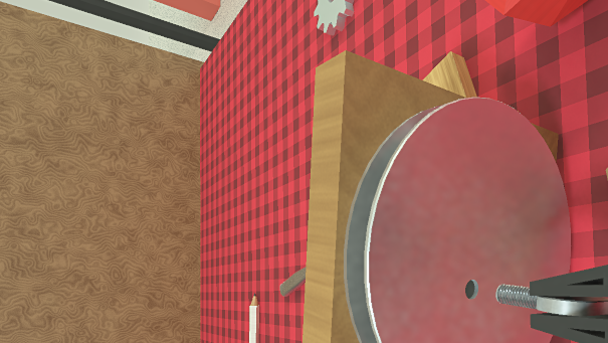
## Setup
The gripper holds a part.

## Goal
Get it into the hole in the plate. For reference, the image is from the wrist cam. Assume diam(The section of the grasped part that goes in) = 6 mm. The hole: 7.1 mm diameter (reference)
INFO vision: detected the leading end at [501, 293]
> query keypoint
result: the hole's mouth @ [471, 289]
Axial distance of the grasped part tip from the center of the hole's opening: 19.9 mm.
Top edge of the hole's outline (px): [473, 279]
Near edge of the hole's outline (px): [465, 288]
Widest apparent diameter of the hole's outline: 20 px
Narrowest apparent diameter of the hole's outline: 13 px
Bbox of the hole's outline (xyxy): [465, 279, 478, 299]
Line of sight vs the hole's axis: 51 degrees
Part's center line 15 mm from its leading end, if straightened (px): [548, 300]
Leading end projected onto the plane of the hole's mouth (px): [451, 286]

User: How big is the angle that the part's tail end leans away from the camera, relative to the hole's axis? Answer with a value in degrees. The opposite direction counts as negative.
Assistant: 0

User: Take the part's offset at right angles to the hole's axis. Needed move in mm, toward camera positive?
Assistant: -11 mm
